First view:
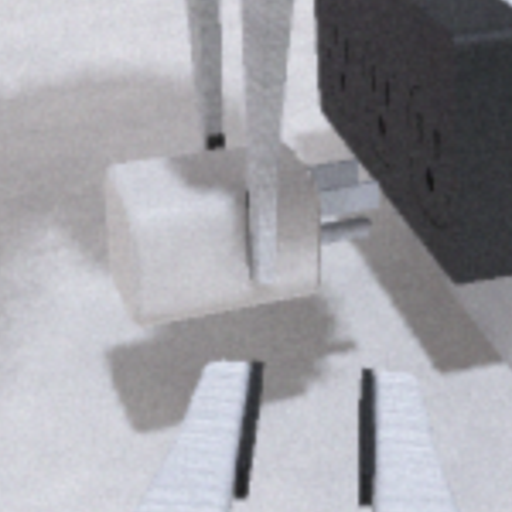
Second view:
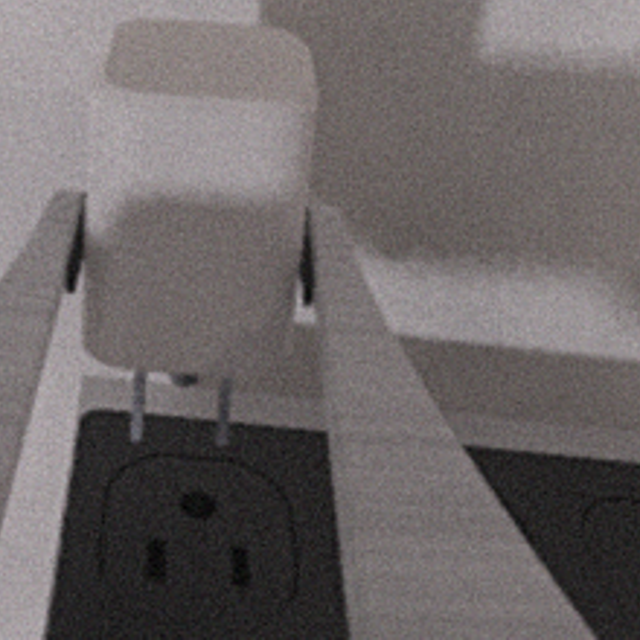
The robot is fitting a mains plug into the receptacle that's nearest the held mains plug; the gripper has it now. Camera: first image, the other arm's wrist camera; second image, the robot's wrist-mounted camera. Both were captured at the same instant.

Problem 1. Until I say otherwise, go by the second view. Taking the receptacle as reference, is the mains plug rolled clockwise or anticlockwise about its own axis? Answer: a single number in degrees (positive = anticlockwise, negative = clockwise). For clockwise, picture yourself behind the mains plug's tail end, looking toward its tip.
-2
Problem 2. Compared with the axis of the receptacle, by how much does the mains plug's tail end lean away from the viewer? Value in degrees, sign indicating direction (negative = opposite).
-2
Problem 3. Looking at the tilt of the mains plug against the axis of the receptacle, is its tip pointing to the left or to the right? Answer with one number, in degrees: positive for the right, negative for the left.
5
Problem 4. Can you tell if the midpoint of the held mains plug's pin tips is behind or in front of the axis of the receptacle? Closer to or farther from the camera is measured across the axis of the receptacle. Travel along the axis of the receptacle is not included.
Behind
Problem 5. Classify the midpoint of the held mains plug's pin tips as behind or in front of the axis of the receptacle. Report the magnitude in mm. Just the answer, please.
Behind, 6 mm
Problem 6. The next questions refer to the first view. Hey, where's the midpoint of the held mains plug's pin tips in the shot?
(368, 202)
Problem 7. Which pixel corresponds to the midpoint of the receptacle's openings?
(428, 156)
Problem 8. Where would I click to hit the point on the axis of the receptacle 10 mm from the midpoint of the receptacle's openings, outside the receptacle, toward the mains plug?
(388, 162)
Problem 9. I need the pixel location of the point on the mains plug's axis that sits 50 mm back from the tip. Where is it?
(155, 239)
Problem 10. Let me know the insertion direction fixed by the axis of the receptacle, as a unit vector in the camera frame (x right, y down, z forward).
[0.95, -0.11, 0.28]
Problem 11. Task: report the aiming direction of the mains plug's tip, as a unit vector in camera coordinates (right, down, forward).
[0.92, -0.11, 0.37]
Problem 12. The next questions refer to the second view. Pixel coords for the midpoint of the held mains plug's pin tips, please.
(181, 405)
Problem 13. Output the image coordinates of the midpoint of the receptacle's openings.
(199, 533)
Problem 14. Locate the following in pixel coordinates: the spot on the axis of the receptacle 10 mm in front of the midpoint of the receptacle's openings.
(209, 478)
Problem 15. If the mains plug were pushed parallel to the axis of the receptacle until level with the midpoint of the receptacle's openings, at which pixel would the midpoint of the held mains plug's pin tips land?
(165, 495)
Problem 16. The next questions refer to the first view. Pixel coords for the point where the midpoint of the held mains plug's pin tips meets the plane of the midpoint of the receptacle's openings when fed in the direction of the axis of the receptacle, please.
(436, 192)
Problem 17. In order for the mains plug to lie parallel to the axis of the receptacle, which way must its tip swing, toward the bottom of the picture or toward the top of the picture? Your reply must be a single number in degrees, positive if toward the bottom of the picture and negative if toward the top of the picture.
1
